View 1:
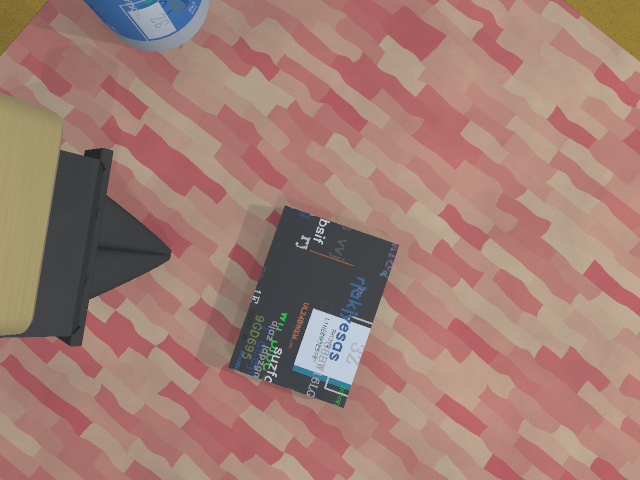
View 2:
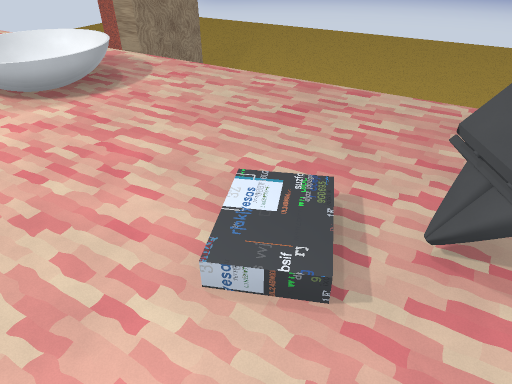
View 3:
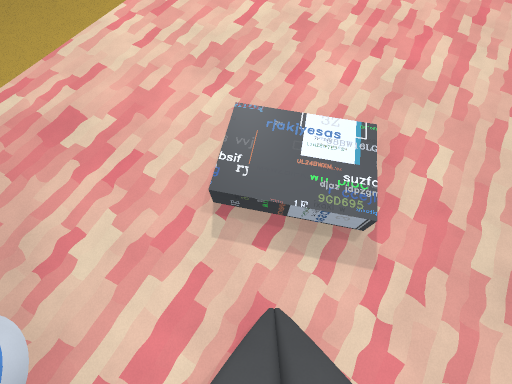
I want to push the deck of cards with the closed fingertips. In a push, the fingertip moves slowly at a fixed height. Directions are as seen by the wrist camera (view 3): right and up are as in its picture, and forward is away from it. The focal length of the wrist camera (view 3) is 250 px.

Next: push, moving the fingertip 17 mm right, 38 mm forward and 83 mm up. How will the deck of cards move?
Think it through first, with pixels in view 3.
The push goes from [273, 311] to [294, 162].
In view 3, it goes mostly up.
The center of mass is at [296, 162].
The push's line passes through the center of mass.
Pushing up, through the center of mass, slides it with almost no turn.
Answer: It slides along with almost no turn.
